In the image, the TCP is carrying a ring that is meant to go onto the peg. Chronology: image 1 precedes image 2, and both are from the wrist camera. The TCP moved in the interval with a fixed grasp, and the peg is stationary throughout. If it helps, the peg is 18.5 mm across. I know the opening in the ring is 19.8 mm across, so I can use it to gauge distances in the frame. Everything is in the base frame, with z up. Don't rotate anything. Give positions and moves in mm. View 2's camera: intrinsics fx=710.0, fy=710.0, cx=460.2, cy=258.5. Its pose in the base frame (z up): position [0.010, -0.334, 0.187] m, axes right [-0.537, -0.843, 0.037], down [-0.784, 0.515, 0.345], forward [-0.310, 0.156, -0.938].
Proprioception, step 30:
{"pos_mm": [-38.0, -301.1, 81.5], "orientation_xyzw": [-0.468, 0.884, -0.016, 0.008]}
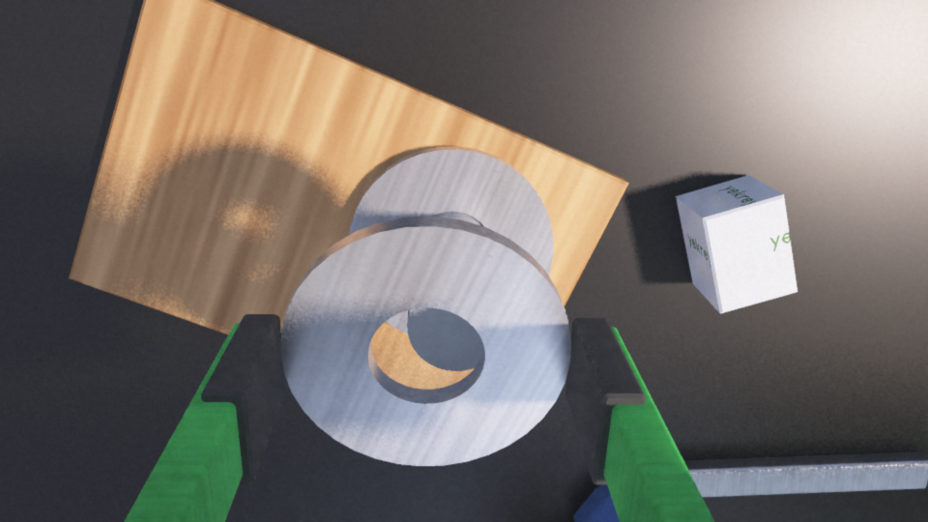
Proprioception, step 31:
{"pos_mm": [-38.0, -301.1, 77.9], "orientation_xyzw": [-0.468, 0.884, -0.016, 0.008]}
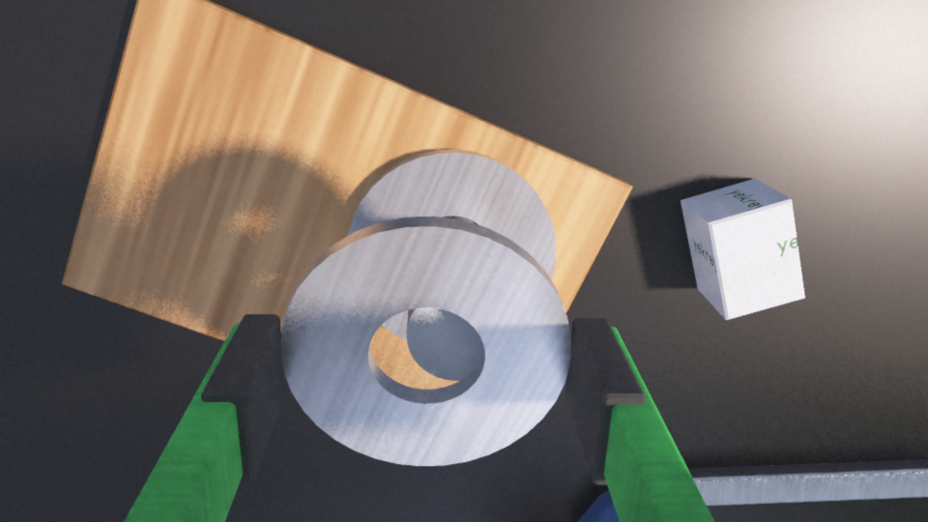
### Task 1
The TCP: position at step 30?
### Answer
[-38.0, -301.1, 81.5]

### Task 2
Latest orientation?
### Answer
[-0.468, 0.884, -0.016, 0.008]
